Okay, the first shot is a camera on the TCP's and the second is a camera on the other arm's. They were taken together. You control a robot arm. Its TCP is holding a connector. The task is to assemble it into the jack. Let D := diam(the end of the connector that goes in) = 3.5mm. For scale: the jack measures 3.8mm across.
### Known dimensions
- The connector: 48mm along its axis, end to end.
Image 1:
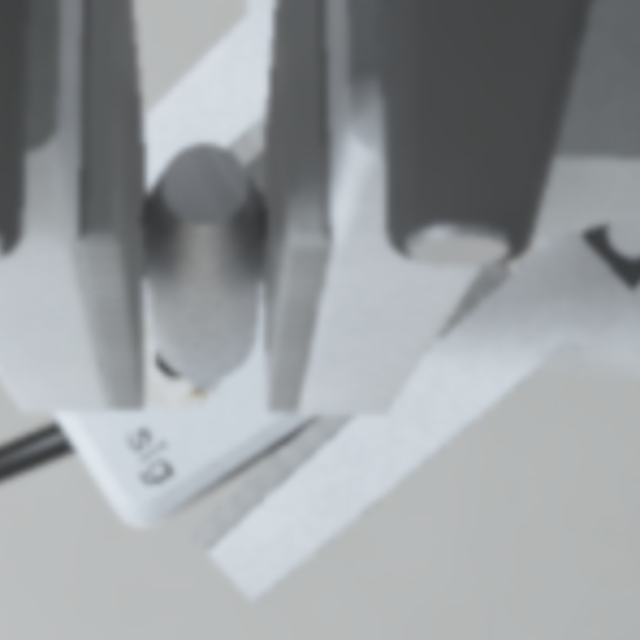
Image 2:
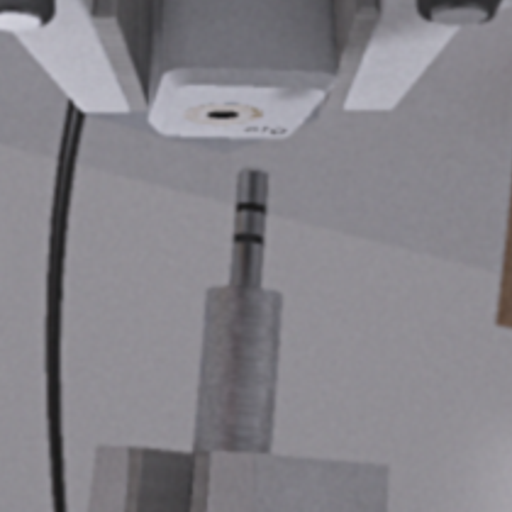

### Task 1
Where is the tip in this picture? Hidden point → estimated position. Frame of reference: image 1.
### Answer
(204, 372)

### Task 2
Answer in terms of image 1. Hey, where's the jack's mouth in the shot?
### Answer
(175, 358)

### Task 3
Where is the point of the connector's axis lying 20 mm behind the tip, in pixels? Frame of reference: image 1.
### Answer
(204, 308)

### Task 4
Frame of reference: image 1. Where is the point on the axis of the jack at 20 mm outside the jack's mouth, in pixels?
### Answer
(172, 323)

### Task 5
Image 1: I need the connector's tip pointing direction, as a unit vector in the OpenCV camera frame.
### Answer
[0.09, 0.17, 0.98]

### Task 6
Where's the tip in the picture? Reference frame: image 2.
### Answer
(253, 170)

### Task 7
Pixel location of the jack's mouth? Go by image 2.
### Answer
(223, 114)

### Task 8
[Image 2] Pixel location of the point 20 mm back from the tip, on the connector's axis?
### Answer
(240, 347)

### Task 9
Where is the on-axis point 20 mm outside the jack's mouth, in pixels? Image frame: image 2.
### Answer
(225, 290)

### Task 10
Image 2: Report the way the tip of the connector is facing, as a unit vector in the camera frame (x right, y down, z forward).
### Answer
[0.09, -0.95, 0.28]

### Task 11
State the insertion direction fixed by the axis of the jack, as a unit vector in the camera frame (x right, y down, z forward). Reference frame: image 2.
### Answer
[0.00, -0.98, 0.22]

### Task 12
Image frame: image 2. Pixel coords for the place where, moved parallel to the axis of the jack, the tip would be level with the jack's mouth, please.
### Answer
(252, 112)

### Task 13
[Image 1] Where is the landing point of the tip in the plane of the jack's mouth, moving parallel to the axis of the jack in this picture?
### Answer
(204, 382)

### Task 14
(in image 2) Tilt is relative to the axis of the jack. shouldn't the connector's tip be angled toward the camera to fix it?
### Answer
yes

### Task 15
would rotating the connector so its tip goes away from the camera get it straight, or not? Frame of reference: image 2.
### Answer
no
